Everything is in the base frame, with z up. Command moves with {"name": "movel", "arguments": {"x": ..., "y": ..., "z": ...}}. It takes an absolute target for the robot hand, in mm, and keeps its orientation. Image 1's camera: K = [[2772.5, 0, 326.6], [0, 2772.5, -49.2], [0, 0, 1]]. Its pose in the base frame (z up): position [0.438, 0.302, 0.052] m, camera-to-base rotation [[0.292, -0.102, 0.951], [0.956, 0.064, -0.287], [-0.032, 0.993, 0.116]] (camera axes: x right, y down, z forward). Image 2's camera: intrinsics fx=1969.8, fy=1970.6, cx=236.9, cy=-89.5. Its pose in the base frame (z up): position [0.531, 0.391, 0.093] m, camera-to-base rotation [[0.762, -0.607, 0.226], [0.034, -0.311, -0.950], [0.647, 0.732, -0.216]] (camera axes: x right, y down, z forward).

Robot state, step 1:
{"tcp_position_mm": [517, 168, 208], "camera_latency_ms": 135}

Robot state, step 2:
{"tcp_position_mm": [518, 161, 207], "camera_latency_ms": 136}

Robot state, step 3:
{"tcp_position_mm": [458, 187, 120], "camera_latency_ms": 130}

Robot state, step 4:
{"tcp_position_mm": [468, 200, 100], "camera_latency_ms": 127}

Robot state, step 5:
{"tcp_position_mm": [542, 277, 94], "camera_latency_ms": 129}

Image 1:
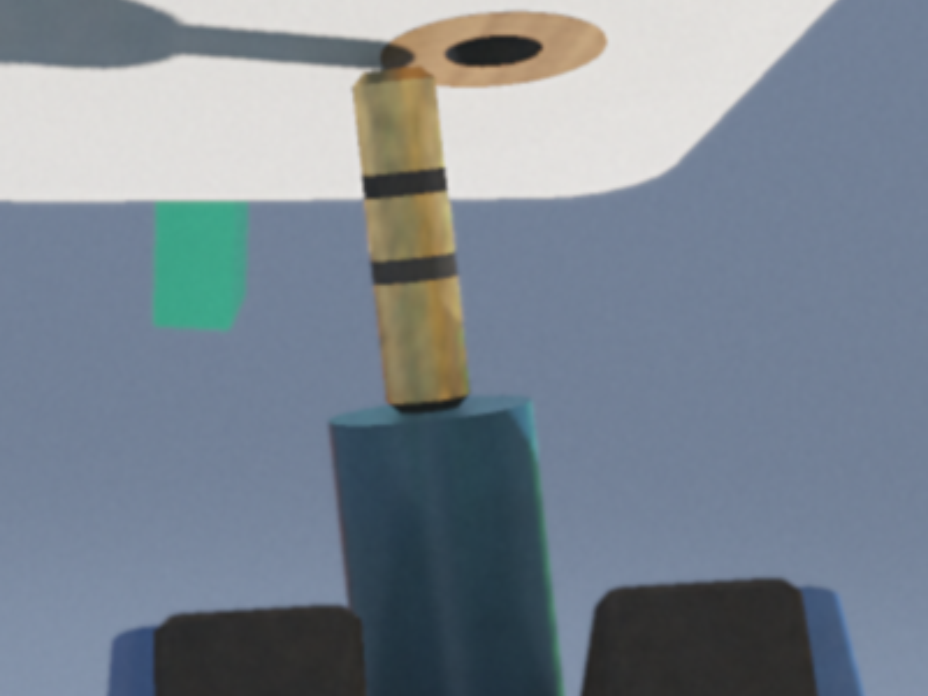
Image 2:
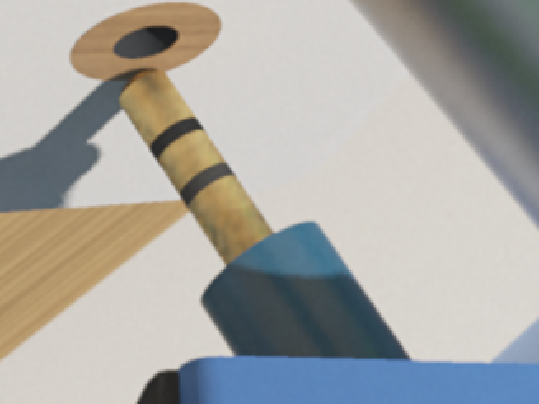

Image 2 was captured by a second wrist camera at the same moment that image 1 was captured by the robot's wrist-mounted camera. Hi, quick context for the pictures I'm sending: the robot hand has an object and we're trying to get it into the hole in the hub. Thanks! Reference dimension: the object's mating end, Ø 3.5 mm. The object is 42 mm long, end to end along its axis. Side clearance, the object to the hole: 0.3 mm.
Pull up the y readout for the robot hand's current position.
277 mm
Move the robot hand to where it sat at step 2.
{"name": "movel", "arguments": {"x": 518, "y": 161, "z": 207}}
